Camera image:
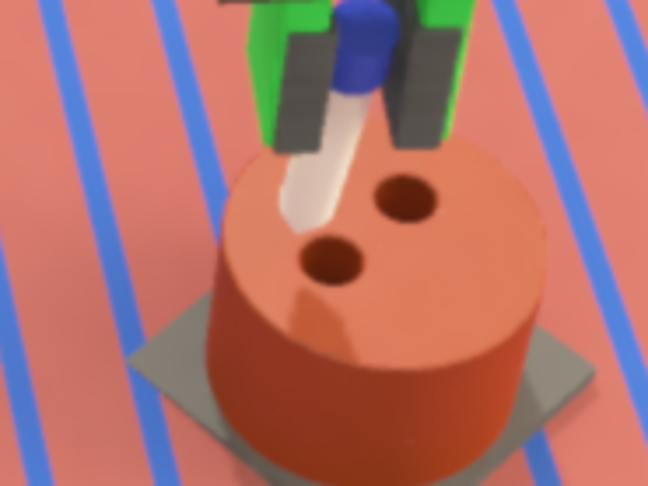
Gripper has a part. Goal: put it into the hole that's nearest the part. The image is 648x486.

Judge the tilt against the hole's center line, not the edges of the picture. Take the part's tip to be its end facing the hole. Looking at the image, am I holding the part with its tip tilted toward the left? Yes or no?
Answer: Yes
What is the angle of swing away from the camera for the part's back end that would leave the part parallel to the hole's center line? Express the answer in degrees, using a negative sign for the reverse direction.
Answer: 10
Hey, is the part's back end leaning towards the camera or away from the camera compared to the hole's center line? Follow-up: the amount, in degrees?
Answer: 10° towards
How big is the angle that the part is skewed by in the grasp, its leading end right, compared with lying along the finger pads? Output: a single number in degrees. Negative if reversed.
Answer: -1
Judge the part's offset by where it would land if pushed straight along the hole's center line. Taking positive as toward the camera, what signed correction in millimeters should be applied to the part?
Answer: -2 mm
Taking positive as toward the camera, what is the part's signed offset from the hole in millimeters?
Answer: +2 mm
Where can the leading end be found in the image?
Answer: [298, 227]
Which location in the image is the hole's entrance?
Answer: [331, 259]
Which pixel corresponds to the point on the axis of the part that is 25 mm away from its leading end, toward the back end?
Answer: [320, 161]
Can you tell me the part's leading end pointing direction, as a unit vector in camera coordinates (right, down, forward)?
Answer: [0.00, 0.50, 0.87]
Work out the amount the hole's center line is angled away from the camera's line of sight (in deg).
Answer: 38
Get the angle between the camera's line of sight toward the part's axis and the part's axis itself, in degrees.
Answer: 29
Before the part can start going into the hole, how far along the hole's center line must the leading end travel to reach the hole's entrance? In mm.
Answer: 10 mm
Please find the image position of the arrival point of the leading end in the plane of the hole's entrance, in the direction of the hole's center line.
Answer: [293, 261]
